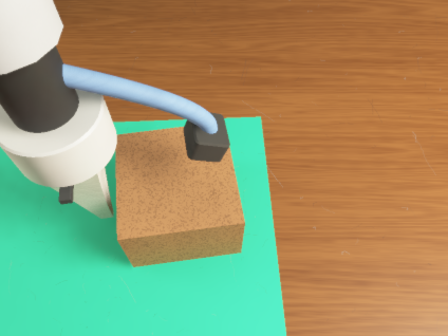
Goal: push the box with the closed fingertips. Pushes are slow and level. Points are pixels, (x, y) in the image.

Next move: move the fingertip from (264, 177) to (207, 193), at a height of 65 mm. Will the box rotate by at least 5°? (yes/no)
yes
